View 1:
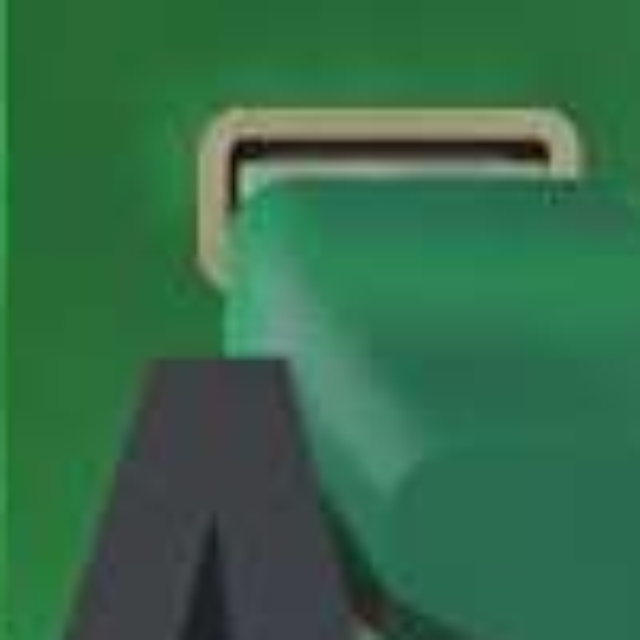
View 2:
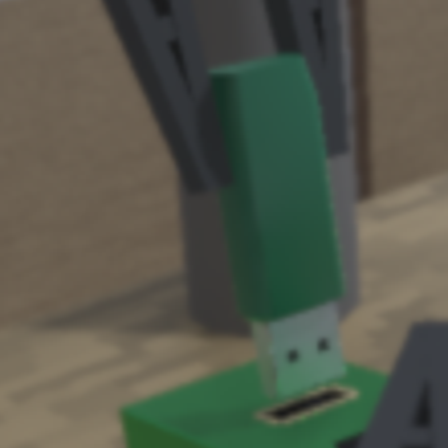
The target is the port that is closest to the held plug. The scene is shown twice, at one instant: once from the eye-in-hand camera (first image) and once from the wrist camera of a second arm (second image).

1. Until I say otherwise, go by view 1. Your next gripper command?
It's lined up and straight, so slide it straight in.
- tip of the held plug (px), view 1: (392, 217)
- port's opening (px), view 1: (388, 201)
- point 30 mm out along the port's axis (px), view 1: (501, 392)
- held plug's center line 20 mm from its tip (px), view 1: (468, 340)
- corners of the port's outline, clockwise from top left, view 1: (229, 136), (550, 136), (546, 265), (226, 265)
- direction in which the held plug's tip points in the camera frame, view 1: [-0.01, -0.22, 0.97]
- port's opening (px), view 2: (306, 404)
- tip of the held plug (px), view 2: (304, 384)
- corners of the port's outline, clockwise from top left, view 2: (261, 414), (331, 388), (352, 394), (281, 422)
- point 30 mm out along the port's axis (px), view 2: (276, 205)
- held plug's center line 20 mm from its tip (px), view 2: (284, 252)
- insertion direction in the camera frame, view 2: [0.13, 0.95, 0.27]
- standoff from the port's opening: 3.0 mm
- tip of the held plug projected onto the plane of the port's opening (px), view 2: (307, 404)
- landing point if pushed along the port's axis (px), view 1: (382, 200)
